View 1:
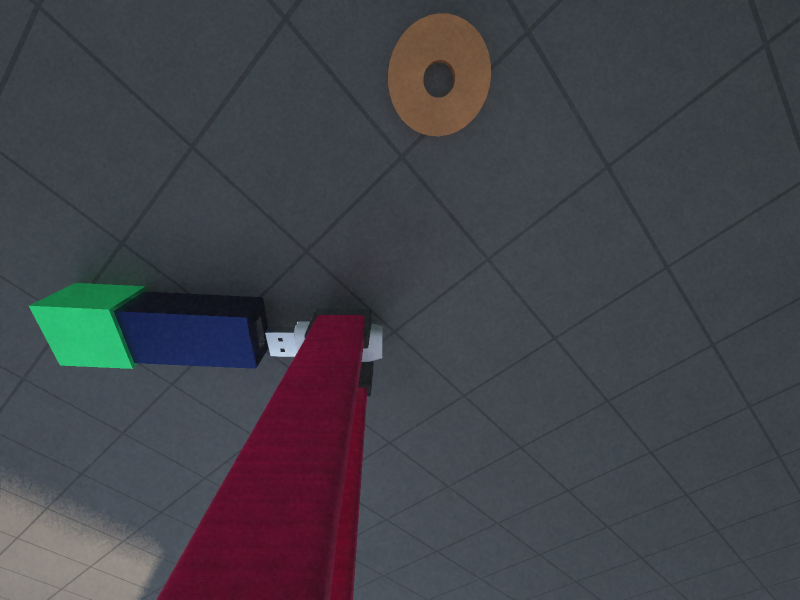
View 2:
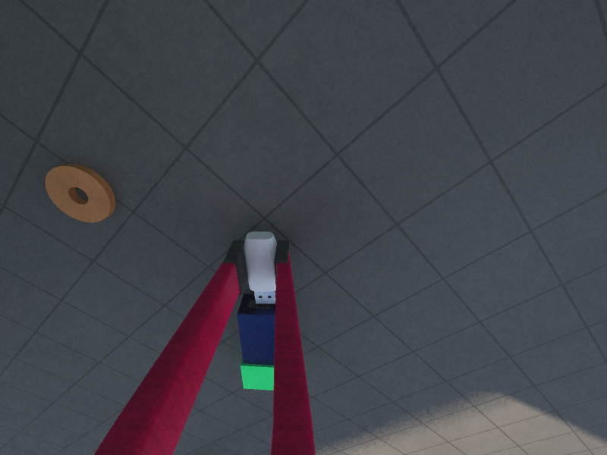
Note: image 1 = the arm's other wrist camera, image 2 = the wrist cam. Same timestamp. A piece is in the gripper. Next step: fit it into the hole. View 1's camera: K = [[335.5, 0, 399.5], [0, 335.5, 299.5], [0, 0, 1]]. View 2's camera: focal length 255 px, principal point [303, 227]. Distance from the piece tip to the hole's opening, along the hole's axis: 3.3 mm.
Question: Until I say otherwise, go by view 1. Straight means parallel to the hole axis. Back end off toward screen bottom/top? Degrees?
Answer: Toward screen top, 2.3°
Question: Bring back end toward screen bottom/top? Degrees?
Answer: Toward screen bottom, 2.3°
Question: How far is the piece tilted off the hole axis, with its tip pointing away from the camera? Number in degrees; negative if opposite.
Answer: 1.1
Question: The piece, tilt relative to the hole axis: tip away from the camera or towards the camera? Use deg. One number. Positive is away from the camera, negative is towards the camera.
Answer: 1.1
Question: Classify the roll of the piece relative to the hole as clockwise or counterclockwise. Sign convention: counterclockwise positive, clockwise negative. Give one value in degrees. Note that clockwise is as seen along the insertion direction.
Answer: 1.9
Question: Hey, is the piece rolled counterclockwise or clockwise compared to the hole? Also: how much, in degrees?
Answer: 1.9 deg counterclockwise
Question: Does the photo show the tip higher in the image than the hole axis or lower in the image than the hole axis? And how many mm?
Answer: 3.4 mm lower
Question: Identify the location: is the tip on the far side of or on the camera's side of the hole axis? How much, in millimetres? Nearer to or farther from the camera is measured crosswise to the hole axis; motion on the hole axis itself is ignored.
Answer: 2.0 mm to the far side
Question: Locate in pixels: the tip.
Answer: [269, 341]
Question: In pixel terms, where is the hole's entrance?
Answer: [260, 332]
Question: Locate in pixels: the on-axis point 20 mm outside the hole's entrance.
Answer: [309, 334]
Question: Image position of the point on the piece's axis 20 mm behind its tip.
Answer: [318, 341]
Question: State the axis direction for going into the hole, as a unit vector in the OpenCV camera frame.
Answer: [-1.00, -0.05, -0.02]
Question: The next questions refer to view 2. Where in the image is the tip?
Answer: [266, 301]
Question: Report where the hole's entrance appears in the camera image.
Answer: [259, 304]
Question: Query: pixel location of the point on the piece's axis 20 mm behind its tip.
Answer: [263, 275]
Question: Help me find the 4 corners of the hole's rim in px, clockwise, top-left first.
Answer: [250, 300], [270, 301], [269, 308], [248, 306]
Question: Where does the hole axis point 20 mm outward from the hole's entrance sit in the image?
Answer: [258, 279]
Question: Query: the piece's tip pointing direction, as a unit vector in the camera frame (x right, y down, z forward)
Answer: [0.00, 0.87, 0.49]
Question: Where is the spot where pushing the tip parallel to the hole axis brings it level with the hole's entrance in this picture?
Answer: [266, 305]
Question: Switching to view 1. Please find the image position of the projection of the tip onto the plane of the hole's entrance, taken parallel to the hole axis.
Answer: [261, 341]
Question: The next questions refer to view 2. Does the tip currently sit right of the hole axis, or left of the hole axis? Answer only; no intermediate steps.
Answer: right
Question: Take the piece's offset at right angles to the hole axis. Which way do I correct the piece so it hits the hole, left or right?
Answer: left
